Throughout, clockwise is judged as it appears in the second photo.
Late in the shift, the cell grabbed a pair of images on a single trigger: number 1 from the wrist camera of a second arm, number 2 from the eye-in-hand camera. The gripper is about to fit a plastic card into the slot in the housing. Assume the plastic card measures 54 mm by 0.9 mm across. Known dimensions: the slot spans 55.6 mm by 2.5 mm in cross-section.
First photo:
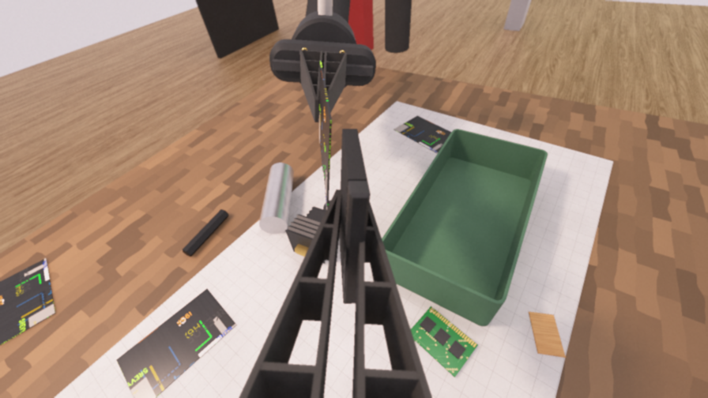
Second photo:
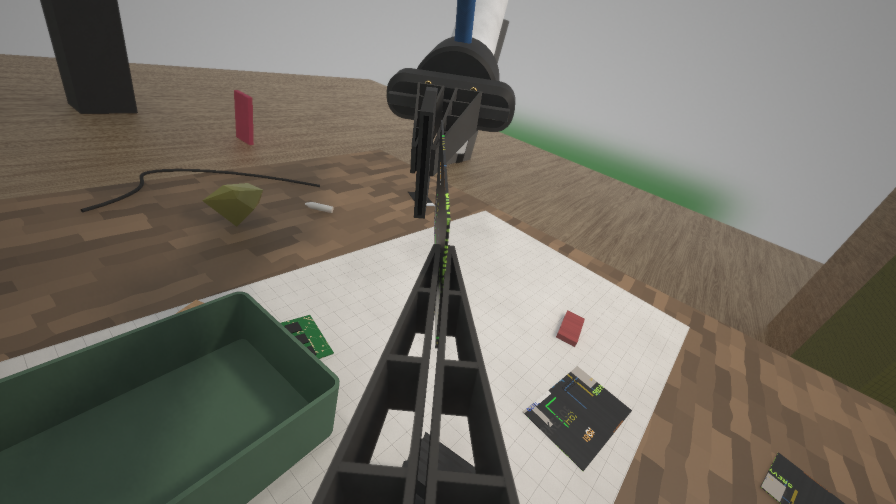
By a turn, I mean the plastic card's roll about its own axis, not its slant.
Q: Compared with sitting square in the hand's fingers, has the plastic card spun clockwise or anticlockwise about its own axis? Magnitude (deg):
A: 0°
